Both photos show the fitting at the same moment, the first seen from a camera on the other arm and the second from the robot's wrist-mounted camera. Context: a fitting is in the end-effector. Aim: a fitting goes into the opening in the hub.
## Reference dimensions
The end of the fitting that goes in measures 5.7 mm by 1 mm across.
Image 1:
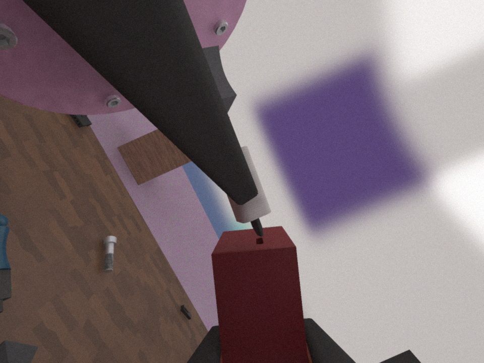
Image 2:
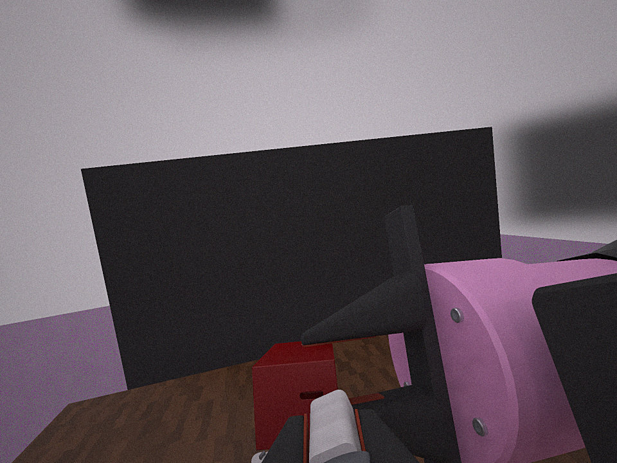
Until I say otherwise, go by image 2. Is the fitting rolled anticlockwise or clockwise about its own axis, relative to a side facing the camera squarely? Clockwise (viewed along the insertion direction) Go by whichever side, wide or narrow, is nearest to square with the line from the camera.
anticlockwise
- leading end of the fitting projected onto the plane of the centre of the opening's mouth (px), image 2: (330, 392)
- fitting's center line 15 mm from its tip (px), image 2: (334, 439)
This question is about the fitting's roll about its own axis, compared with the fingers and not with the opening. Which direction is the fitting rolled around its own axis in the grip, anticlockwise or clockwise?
anticlockwise
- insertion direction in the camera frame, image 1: [0.10, 0.99, 0.00]
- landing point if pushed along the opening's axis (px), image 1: (261, 246)
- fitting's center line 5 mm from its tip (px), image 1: (253, 216)
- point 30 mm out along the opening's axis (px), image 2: (303, 456)
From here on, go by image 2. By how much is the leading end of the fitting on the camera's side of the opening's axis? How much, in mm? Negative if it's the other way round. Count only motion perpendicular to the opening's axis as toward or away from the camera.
+1.1
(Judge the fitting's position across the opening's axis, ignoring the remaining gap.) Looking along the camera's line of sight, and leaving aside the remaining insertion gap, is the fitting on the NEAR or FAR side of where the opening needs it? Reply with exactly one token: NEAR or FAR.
NEAR
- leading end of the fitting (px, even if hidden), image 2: (330, 396)
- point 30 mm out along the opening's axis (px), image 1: (248, 132)
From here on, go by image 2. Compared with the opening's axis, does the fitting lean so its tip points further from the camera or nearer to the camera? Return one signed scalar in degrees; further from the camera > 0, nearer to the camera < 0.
-14
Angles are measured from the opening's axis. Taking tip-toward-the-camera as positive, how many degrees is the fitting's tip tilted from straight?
14 degrees
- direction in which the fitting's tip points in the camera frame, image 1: [0.35, 0.94, 0.00]
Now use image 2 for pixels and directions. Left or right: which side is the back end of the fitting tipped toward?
Right
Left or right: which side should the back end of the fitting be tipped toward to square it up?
Left
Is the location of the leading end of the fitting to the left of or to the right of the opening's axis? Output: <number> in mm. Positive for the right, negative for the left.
+5.1
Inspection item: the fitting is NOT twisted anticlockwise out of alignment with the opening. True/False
False
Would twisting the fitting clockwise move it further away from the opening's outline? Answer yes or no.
No
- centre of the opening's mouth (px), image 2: (311, 395)
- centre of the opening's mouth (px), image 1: (259, 240)
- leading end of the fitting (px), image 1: (260, 235)
